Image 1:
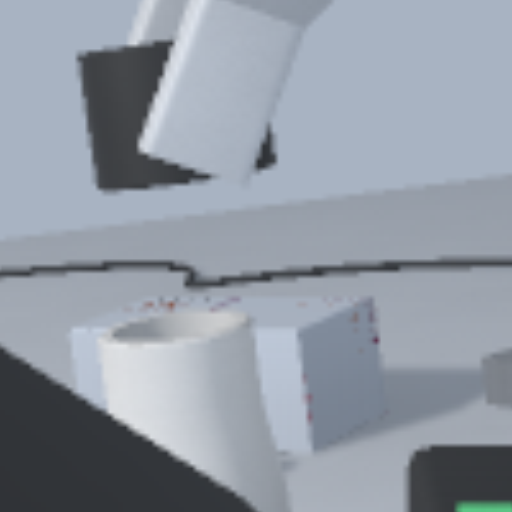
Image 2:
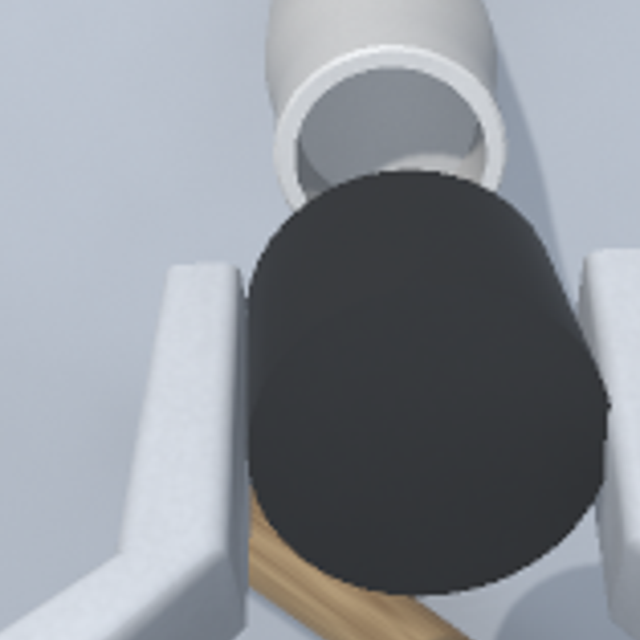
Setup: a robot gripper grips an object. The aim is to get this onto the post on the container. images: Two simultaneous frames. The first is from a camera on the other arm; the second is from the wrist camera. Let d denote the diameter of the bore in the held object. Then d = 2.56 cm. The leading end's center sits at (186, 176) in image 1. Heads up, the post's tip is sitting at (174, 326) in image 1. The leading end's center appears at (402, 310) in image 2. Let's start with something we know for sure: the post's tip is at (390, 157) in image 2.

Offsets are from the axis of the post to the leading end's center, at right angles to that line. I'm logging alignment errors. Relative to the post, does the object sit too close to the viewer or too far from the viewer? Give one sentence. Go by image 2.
It sits too far from the viewer.
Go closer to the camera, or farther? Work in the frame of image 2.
Closer.
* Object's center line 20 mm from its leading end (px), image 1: (168, 49)
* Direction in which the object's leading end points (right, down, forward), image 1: [0.14, 0.98, 0.12]
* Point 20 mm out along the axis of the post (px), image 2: (399, 244)
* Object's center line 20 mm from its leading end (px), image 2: (429, 438)
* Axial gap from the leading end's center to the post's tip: 23 mm
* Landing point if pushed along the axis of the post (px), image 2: (391, 200)
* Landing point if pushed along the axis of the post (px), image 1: (205, 321)
